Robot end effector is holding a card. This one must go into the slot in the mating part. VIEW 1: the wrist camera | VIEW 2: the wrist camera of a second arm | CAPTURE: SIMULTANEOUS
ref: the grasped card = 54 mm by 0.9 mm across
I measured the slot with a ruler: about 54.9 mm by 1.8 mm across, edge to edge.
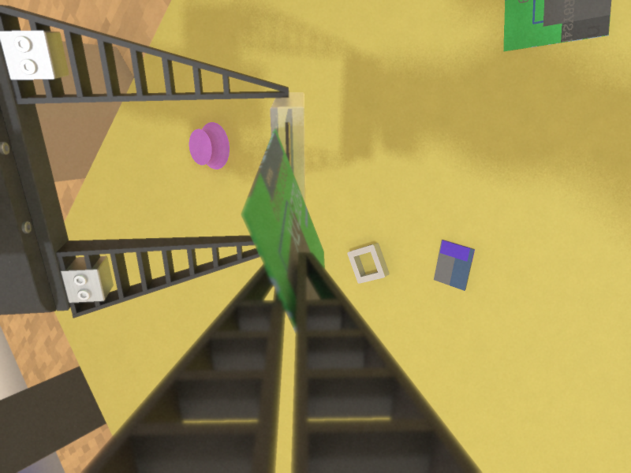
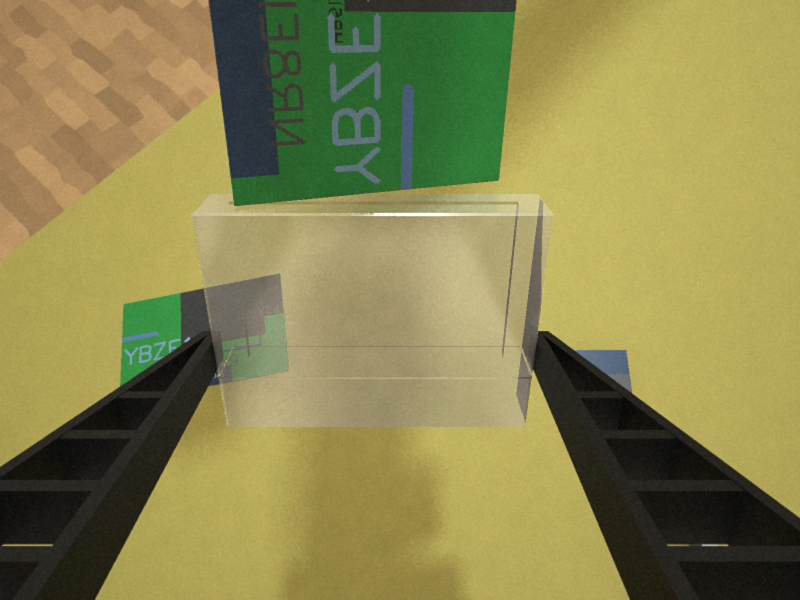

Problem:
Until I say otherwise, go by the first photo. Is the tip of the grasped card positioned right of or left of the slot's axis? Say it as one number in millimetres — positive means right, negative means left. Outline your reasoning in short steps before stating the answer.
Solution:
Tip at (300, 193), slot at (289, 192)
Gap along the axis ≈ 0.9 mm
Pushed straight in, it lands at (300, 193)
Its miss has a component of 10.8 px right
Scale that way ≈ 2.52 px/mm
Offset = 10.8 / 2.52 = 4.3 mm
Answer: +4.3
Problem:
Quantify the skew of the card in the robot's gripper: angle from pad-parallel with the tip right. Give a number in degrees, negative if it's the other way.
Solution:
+1
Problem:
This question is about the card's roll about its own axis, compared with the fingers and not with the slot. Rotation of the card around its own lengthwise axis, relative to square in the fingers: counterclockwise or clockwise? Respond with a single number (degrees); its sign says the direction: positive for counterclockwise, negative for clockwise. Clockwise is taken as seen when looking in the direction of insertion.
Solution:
+20
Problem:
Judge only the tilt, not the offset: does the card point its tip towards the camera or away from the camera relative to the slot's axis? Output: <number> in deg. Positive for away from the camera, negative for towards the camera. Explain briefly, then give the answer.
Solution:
If it were straight, the card would be seen about 18° from end-on
It's seen about 19° from end-on
Its tail end leans 19 - 18 = 1° away from the camera, so its tip points towards the camera
Answer: -1
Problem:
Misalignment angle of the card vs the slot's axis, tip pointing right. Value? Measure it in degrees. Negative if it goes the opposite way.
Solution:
+1
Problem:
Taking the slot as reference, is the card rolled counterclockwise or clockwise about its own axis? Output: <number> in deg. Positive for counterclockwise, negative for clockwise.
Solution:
+20
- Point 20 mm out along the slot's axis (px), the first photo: (287, 210)
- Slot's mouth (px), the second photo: (373, 203)
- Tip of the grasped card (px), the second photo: (375, 192)
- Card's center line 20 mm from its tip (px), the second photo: (375, 84)
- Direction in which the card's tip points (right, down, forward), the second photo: [-0.01, 0.88, 0.47]
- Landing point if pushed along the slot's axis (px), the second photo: (375, 196)
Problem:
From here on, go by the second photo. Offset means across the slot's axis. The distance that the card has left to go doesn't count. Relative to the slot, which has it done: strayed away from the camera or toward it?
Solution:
away
